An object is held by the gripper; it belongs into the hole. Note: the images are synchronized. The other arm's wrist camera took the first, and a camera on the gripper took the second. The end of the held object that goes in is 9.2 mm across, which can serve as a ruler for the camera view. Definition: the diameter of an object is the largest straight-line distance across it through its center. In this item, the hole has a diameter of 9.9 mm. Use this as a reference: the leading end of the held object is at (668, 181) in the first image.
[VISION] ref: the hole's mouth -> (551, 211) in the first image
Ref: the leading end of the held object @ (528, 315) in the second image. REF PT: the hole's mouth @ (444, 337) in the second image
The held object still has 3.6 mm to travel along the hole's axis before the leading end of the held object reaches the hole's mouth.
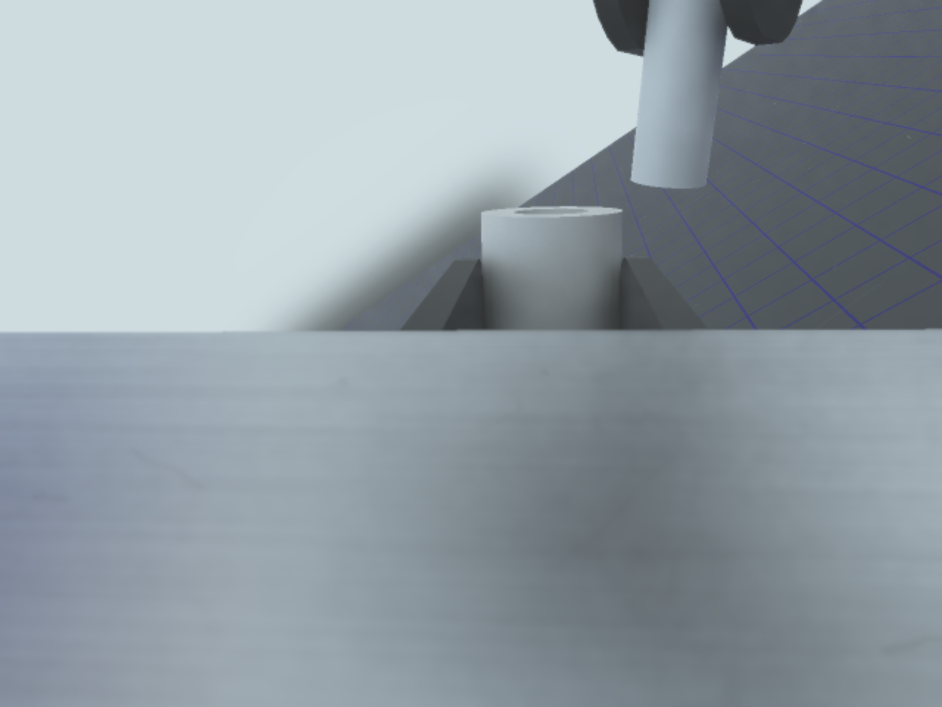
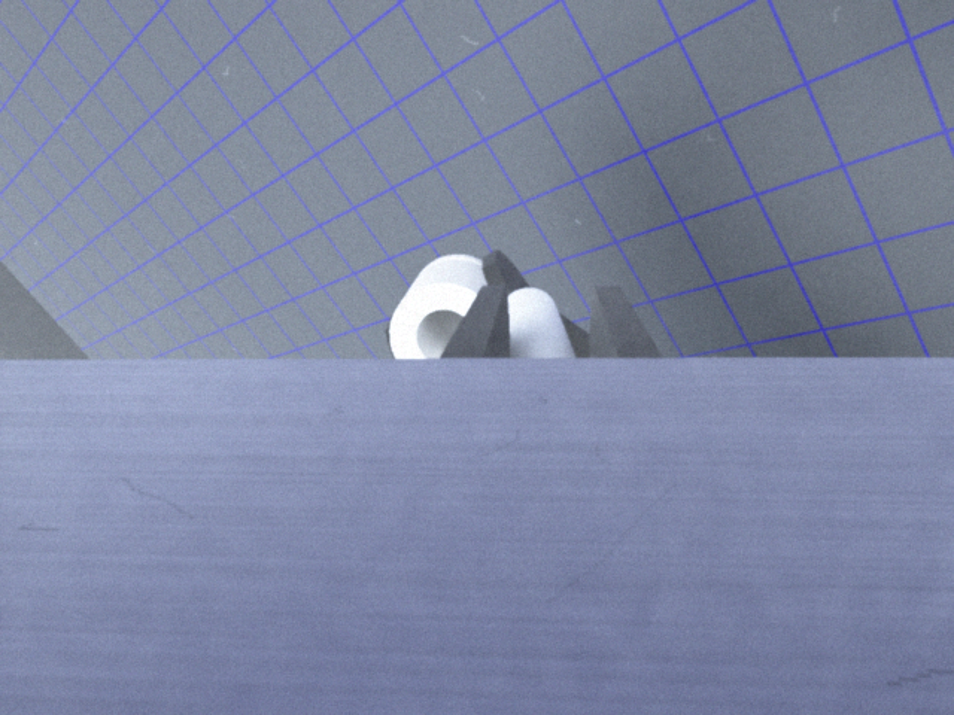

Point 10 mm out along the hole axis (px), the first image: (551, 132)
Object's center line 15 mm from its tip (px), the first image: (683, 52)
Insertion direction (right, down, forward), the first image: [0.03, 0.97, 0.25]
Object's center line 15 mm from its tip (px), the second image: (539, 352)
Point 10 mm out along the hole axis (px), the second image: (436, 357)
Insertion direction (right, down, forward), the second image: [0.08, -0.33, 0.94]
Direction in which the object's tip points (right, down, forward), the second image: [-0.04, -0.40, 0.92]
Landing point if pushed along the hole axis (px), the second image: (528, 309)
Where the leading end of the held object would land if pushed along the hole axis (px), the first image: (667, 211)
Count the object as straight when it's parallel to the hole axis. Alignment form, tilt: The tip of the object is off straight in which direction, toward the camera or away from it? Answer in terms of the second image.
The tip is off straight by 2.4° toward the camera.
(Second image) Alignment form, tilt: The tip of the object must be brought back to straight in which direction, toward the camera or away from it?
The tip must be brought back 2.4° away from the camera.
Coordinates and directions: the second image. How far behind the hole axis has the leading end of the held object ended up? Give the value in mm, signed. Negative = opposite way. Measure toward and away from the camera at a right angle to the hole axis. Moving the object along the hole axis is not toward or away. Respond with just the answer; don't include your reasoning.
-8.4
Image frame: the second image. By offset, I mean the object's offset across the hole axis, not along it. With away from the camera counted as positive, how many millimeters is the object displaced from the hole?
-8.4 mm
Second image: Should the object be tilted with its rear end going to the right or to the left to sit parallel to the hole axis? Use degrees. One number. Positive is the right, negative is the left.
-8.2
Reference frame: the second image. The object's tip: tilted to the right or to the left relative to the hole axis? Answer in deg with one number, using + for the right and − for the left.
-8.2
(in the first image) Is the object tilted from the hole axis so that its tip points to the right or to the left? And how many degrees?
Left, 4.3°
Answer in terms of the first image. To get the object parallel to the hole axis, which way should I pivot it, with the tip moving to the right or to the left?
Right
